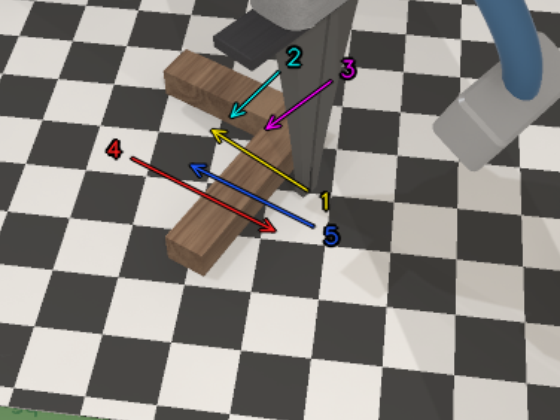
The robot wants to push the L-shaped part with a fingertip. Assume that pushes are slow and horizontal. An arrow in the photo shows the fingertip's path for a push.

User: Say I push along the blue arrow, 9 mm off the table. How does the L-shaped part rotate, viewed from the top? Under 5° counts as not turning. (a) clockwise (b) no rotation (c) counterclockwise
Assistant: a
